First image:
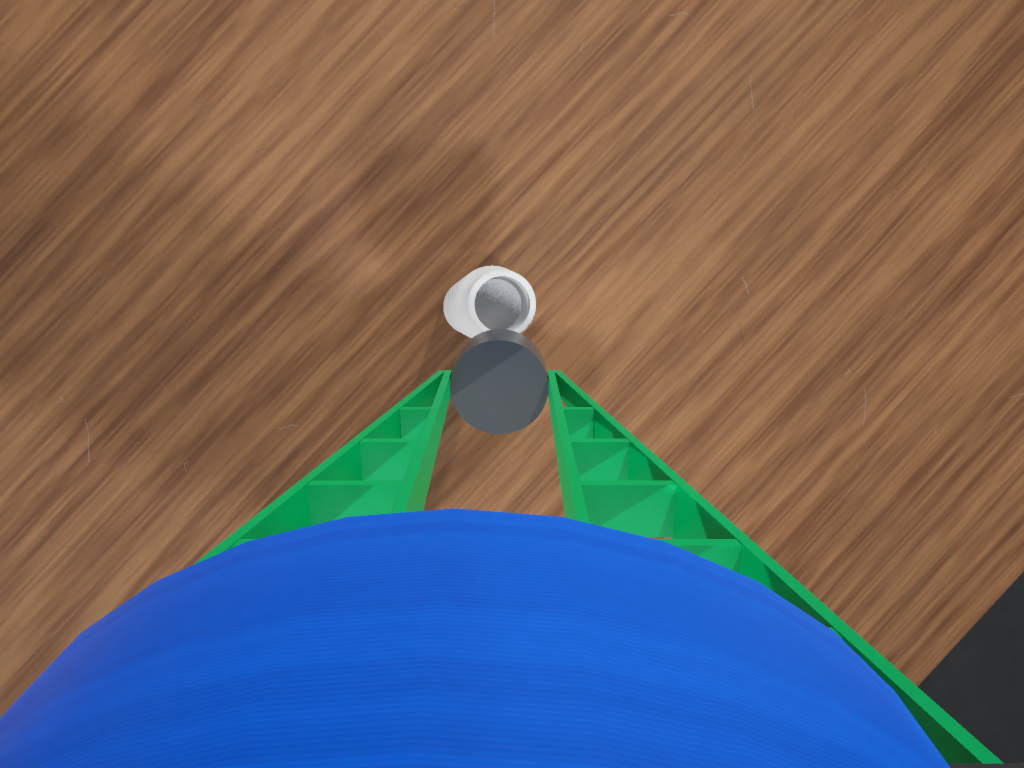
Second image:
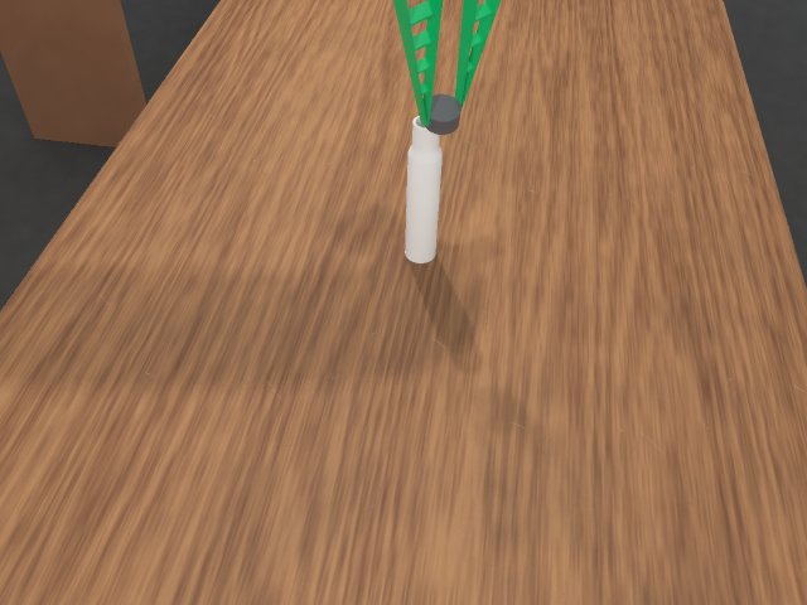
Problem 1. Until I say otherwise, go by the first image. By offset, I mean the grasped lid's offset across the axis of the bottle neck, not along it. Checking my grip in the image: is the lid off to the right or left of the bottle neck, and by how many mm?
Left, 1.8 mm

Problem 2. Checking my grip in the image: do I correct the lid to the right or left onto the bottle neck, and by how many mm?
Right, 1.8 mm

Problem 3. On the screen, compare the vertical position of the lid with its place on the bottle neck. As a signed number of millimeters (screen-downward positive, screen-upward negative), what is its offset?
+16.5 mm

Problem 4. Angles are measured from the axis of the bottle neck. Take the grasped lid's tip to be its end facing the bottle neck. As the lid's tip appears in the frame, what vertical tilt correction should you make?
Tip tilted down

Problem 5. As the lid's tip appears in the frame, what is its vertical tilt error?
Tip tilted up

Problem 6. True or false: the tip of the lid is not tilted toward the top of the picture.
False

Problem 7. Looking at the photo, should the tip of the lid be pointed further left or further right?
It should be pointed further left.

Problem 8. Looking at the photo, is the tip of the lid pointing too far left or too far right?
It's pointing too far right.

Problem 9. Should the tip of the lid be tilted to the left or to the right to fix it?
The tip should be tilted to the left.
